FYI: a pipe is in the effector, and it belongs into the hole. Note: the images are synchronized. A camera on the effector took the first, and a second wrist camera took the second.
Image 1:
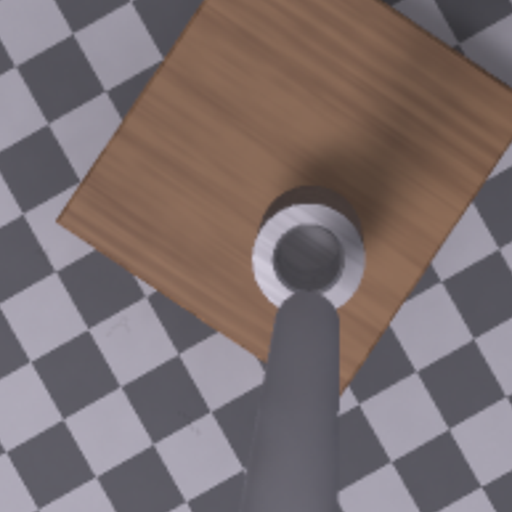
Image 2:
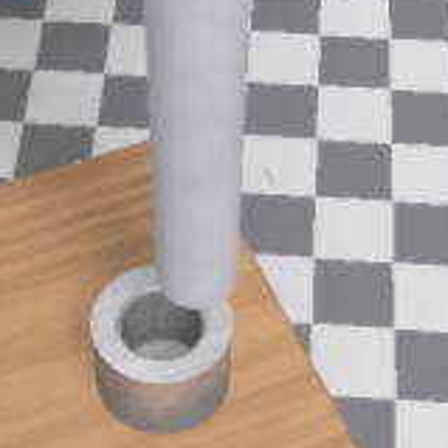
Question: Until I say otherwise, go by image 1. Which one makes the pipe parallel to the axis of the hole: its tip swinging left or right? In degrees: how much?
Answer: 1° left
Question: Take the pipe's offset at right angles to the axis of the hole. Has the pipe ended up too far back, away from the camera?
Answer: Yes
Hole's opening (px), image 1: [308, 259]
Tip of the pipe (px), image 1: [307, 324]
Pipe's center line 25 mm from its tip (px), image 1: [300, 393]
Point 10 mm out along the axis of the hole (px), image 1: [307, 279]
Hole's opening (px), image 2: [161, 322]
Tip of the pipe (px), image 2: [196, 274]
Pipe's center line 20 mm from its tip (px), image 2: [196, 166]
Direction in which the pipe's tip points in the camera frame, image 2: [0.02, 0.57, 0.82]
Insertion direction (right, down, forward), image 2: [0.01, 0.57, 0.82]
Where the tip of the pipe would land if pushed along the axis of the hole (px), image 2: [195, 340]
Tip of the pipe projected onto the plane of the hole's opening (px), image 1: [309, 292]
